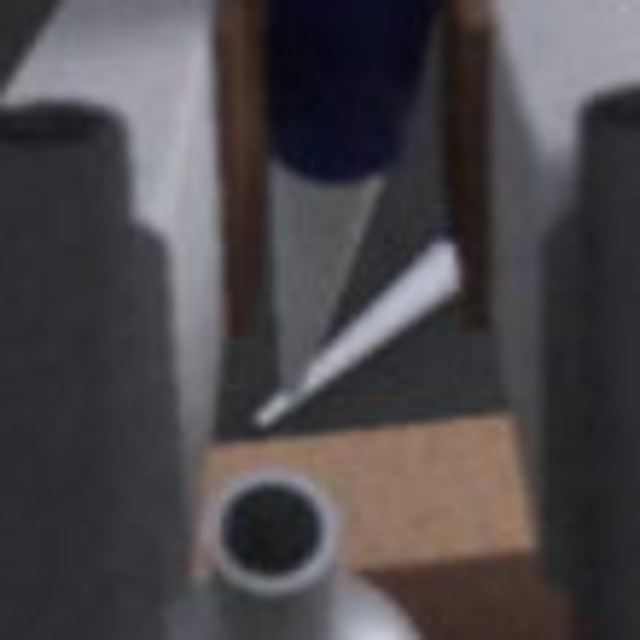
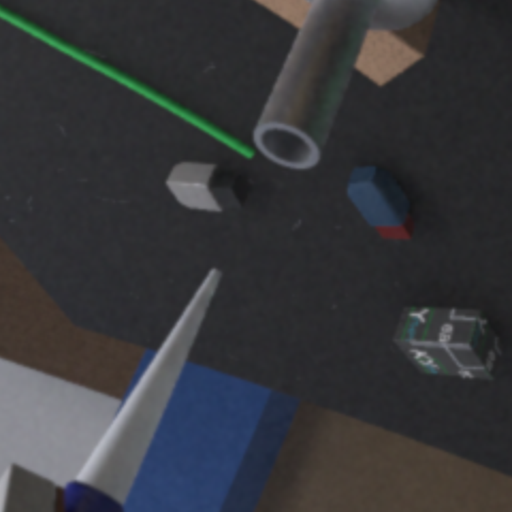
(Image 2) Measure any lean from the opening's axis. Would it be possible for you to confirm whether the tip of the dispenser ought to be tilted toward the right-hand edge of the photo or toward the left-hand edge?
It ought to be tilted toward the left-hand edge.
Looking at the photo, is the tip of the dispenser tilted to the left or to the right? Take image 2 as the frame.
To the right.
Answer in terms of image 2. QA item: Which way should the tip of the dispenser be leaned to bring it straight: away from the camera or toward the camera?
The tip should be leaned 3° toward the camera.
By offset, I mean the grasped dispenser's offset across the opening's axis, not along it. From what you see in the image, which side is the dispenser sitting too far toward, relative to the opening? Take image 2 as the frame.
The left
